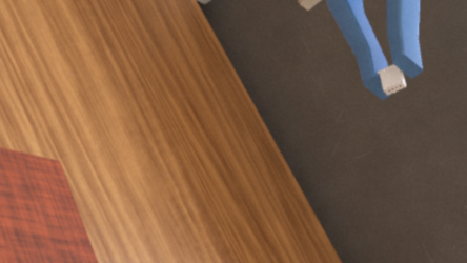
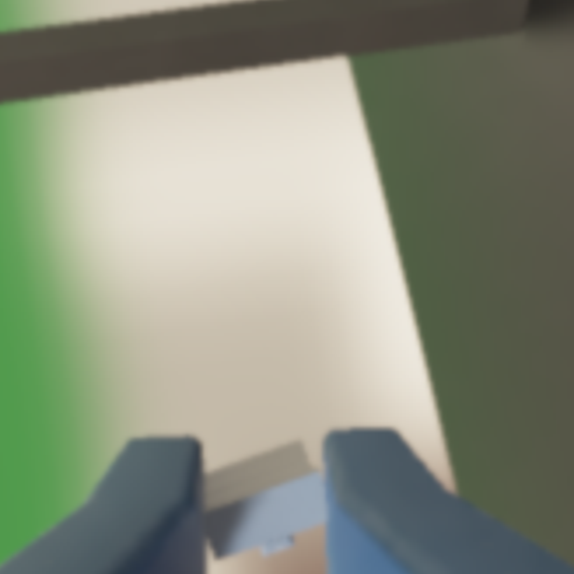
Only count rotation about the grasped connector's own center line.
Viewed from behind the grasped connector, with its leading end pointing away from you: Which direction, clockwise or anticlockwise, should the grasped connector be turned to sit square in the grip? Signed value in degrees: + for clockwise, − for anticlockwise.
16.8

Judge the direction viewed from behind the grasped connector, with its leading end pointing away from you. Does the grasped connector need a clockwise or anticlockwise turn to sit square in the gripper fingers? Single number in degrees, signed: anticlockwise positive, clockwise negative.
-16.8
